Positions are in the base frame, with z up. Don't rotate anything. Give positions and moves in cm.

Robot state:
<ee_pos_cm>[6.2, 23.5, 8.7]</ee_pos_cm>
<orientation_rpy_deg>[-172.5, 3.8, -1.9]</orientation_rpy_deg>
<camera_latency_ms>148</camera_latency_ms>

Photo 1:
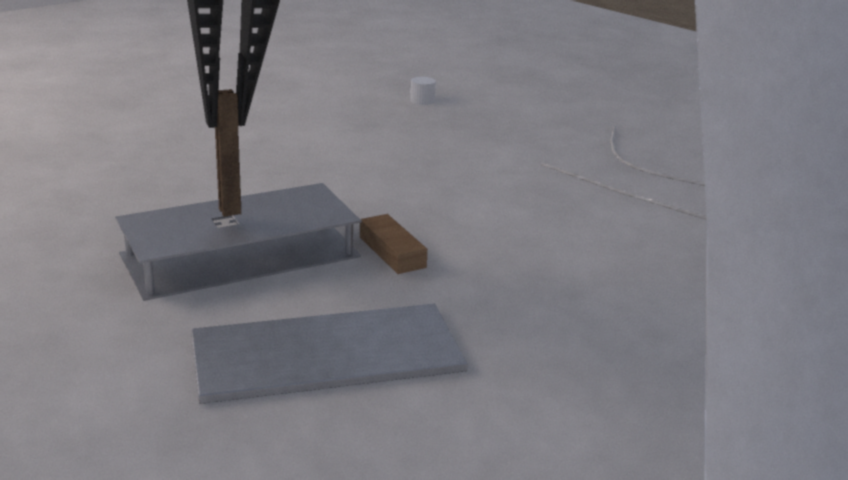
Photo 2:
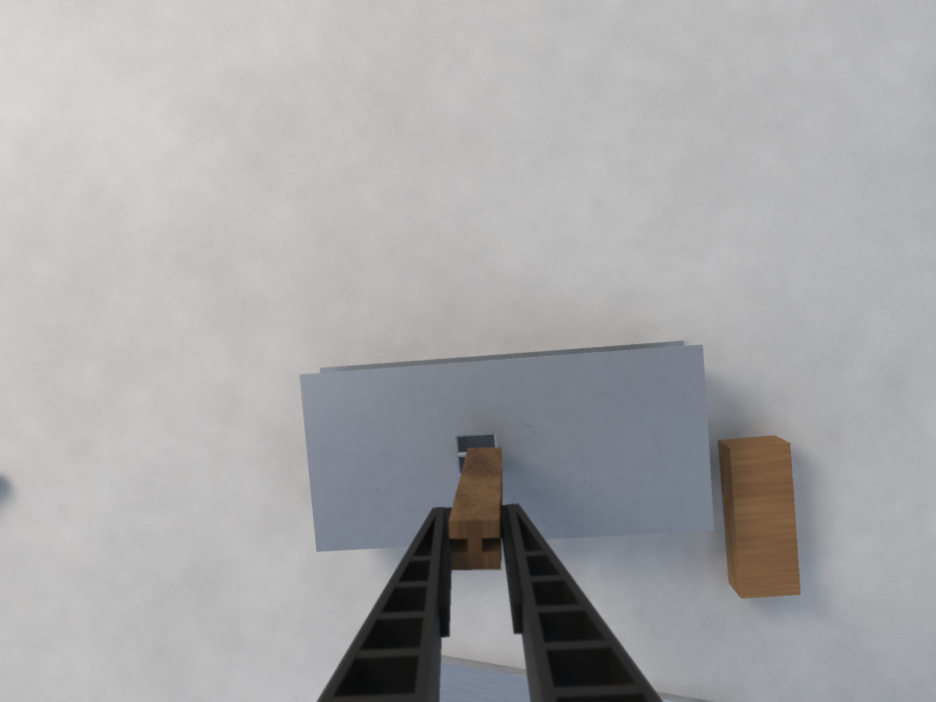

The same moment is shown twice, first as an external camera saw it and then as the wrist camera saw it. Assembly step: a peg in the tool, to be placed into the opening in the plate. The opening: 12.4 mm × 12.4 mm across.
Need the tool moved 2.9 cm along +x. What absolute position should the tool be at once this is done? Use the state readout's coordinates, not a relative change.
[9.1, 23.5, 8.7]
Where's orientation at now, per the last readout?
[-172.5, 3.8, -1.9]
